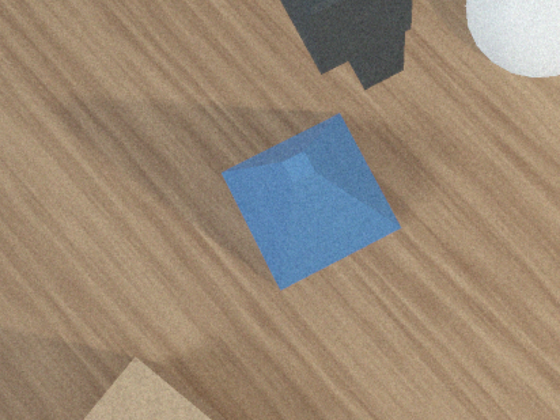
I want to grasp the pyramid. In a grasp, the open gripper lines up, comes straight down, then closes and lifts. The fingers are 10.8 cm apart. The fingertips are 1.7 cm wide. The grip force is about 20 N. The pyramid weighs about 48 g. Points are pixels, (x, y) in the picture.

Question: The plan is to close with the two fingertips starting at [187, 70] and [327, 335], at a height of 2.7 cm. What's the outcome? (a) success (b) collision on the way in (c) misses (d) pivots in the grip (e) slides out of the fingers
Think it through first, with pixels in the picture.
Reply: Way in: clear.
The fingers overlap it by 1.3 cm from their tips.
Width at the pads: 2.8 cm
Once gripped, the pads press on it about 20° from head-on.
Weight: about 48 g
Center of mass: [307, 191], 1.2 cm horizontally from the middle of where it's gripped
The pads can hold that.
Answer: a
